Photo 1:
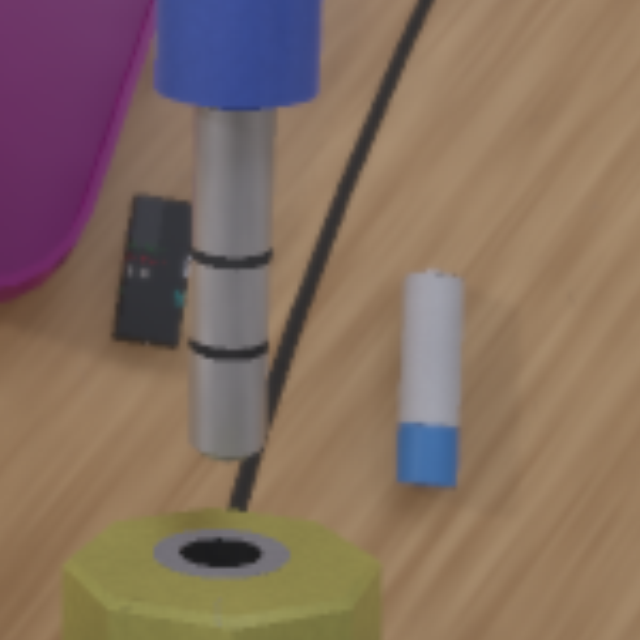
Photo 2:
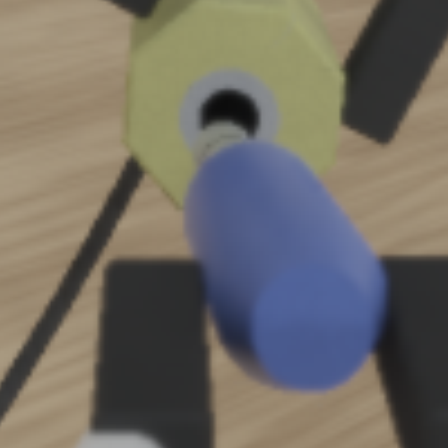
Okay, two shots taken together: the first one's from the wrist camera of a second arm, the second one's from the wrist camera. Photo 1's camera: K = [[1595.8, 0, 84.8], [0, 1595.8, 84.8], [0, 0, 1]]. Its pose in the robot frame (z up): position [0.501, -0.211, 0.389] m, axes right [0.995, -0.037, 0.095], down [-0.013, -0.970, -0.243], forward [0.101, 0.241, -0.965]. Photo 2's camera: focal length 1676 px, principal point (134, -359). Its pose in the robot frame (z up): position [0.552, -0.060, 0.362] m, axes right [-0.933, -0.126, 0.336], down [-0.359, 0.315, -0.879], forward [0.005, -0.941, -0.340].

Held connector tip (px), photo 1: (225, 449)
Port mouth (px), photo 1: (220, 553)
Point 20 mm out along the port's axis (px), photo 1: (220, 307)
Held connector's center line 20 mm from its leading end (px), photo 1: (232, 213)
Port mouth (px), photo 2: (229, 118)
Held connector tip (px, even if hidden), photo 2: (222, 152)
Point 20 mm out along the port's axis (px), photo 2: (237, 183)
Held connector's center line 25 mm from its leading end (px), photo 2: (248, 203)
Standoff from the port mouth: 8.1 mm
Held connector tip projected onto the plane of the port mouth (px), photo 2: (219, 127)
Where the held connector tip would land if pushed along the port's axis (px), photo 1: (225, 547)

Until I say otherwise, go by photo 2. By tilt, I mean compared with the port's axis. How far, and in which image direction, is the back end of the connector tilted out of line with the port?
4° to the right

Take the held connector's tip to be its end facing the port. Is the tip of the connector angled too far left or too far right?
Too far left

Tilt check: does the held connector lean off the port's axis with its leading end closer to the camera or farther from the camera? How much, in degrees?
8° farther

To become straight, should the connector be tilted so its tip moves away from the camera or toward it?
It should be tilted so its tip moves toward the camera.

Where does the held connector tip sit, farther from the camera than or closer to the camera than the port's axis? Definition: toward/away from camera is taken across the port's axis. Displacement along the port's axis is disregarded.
Farther

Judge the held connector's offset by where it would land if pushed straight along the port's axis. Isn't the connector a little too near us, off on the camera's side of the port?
No
